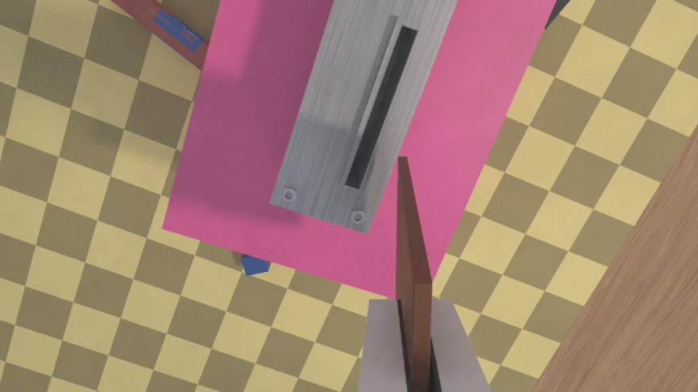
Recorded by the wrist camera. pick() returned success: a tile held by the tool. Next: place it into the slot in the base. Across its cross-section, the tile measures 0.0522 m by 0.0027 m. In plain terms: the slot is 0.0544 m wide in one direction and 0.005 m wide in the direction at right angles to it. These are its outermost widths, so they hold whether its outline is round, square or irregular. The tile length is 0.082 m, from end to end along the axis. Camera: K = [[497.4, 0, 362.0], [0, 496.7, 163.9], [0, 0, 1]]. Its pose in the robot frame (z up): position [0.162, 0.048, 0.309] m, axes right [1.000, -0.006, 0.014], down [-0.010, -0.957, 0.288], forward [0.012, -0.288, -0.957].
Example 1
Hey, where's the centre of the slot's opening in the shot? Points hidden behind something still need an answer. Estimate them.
(379, 111)
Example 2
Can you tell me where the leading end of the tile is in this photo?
(400, 237)
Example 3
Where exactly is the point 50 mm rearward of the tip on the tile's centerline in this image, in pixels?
(408, 324)
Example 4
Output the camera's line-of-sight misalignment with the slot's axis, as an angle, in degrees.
11°
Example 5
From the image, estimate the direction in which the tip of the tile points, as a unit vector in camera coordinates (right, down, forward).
[0.04, -0.23, 0.97]
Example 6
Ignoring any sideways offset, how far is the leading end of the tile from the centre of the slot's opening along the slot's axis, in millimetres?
Unclear from nearly end-on: roughly 9 to 26 mm. A look from the side would settle it.
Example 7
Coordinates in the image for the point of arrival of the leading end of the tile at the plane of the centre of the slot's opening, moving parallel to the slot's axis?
(397, 219)
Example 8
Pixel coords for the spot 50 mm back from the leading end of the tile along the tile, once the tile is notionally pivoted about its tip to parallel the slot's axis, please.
(421, 335)
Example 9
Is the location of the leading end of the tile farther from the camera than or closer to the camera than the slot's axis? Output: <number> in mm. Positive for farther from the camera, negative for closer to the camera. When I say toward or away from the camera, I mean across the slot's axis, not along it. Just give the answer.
+37.9
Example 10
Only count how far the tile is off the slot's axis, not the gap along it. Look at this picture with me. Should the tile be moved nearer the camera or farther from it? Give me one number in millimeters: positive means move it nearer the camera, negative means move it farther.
+37.9 mm
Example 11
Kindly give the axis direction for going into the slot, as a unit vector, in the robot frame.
[0.00, 0.00, -1.00]
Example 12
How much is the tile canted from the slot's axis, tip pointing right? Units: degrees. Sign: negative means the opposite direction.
+2
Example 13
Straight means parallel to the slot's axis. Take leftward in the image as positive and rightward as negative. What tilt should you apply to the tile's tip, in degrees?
2°
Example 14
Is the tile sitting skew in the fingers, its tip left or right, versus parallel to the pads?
right
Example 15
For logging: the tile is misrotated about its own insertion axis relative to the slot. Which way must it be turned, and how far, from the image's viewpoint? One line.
clockwise 19 degrees
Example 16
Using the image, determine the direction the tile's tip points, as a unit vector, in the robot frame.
[0.06, -0.06, -1.00]
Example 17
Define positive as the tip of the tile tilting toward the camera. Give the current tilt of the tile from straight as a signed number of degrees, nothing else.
-4
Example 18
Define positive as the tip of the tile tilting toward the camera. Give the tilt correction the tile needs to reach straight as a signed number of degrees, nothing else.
4
